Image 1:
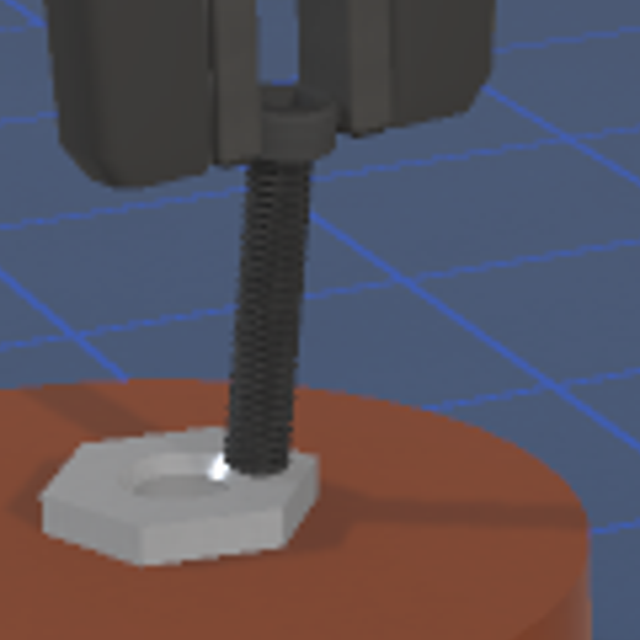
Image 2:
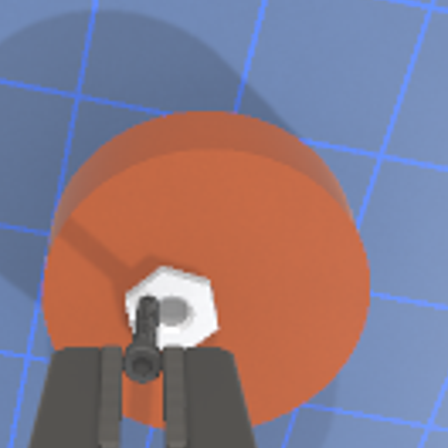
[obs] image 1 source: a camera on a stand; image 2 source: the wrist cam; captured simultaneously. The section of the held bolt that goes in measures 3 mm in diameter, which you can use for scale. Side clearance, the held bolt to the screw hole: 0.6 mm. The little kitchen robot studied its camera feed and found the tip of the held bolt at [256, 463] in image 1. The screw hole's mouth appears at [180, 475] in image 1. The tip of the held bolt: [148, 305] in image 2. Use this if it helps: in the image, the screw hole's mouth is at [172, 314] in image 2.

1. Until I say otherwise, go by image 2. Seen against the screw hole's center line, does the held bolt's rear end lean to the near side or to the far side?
near side
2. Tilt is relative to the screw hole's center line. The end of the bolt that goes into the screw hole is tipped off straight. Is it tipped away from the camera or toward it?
away
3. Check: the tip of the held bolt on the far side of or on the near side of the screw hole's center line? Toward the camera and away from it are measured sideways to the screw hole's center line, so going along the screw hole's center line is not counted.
near side
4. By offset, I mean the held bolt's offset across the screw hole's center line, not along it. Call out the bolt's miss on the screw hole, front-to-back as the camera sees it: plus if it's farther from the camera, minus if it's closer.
-1.7 mm
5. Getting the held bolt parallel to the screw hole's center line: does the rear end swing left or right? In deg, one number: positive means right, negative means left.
+2.5
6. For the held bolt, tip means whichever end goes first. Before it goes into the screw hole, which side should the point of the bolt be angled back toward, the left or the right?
It should be angled back toward the left.
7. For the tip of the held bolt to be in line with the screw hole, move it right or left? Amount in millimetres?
2.9 mm right
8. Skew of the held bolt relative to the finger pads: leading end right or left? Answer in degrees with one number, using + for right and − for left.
+2.7
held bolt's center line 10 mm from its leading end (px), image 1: [273, 251]
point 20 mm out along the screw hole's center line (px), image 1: [168, 37]
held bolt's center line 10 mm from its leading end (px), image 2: [145, 339]
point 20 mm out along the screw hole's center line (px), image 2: [175, 403]
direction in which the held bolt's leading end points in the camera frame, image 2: [0.05, -0.42, 0.91]
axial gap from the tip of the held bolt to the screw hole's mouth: 0.3 mm
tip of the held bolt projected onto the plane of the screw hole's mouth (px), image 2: [148, 304]
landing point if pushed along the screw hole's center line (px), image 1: [256, 470]
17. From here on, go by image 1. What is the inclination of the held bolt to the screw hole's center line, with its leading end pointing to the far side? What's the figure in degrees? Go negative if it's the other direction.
+3.5
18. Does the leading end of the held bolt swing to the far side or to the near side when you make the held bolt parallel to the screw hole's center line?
near side
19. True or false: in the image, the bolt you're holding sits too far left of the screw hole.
False
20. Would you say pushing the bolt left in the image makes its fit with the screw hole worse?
No
